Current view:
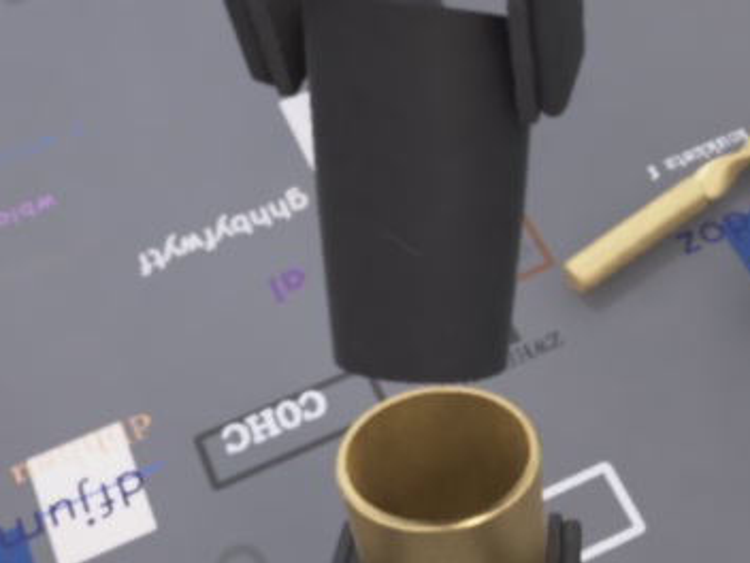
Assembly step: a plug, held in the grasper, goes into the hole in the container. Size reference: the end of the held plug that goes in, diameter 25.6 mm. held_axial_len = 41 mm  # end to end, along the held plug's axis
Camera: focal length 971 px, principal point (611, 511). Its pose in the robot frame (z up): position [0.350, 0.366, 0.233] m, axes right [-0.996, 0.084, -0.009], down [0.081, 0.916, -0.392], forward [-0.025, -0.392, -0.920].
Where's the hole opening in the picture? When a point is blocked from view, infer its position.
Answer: (438, 452)
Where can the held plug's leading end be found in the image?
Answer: (421, 361)
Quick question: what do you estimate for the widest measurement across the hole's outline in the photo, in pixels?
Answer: 186 px
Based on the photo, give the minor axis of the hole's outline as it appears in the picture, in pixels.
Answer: 129 px
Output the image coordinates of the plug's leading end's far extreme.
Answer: (412, 341)
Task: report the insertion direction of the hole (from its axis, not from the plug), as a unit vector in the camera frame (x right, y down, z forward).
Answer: [-0.02, 0.66, 0.75]
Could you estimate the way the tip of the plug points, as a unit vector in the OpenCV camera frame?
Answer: [-0.08, 0.92, 0.38]
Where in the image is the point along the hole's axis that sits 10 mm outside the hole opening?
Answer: (429, 399)
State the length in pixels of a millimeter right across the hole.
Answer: 7.1
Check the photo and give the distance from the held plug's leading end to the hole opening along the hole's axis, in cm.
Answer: 1.48 cm
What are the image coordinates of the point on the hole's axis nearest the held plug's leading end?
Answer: (425, 372)
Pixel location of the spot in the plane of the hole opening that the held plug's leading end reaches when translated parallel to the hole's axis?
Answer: (435, 440)
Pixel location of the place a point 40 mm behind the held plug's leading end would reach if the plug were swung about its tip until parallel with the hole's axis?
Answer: (370, 56)
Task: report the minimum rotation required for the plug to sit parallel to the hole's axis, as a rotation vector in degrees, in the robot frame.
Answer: [-25, 6, 1]
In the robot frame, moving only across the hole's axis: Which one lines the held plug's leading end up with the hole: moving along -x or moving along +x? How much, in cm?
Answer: -x, 0.06 cm
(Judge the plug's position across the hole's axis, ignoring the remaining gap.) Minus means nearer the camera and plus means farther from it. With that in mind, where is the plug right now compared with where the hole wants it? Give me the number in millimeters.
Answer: +2.4 mm
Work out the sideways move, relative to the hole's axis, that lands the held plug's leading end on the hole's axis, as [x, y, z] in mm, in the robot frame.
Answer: [-0.6, 2.2, 0.7]
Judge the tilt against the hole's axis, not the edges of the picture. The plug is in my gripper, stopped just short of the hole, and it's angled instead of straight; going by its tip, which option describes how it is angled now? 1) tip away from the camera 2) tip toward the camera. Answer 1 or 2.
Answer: 2
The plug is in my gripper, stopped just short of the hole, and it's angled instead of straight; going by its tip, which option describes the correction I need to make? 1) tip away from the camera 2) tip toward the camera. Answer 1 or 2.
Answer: 1
